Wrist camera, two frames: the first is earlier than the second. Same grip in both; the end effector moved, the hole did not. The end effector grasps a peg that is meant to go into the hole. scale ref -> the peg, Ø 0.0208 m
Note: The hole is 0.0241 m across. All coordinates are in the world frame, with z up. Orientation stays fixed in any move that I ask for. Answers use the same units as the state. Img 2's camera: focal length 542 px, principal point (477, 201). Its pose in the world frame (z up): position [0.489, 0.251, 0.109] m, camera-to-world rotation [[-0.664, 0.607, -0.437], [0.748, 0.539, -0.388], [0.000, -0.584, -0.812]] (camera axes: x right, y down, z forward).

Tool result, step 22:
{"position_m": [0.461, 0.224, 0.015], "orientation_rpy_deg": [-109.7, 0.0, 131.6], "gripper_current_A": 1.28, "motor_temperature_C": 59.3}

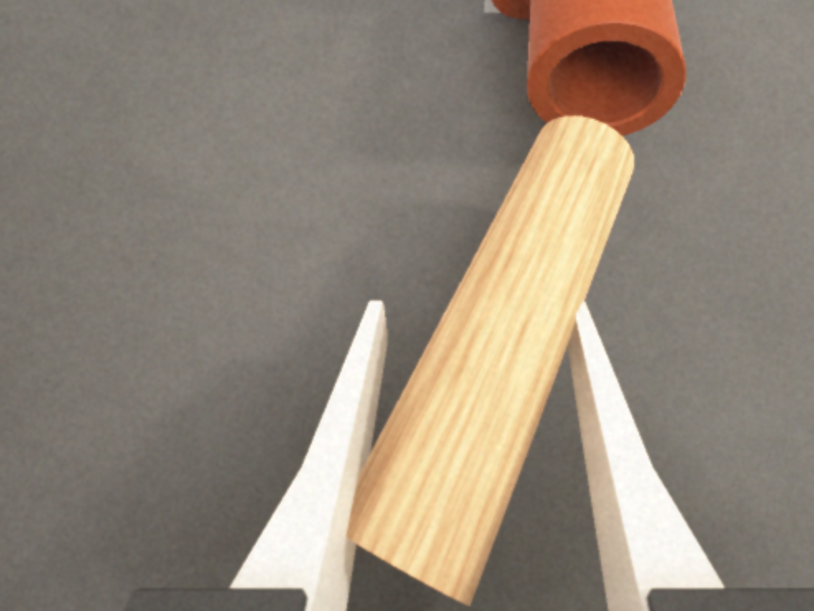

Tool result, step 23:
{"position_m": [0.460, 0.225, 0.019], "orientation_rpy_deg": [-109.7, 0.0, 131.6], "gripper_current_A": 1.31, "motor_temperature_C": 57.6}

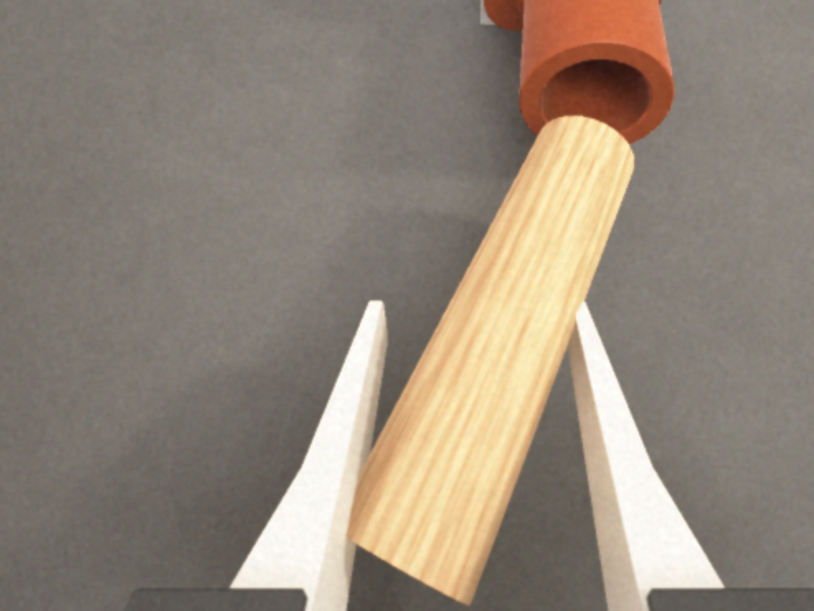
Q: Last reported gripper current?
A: 1.31 A
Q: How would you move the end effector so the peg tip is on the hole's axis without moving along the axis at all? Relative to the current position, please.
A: [-0.002, 0.002, 0.000]
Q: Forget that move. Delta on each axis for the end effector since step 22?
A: [-0.001, 0.001, 0.004]
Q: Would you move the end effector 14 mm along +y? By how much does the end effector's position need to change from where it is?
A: [0.000, 0.014, 0.000]
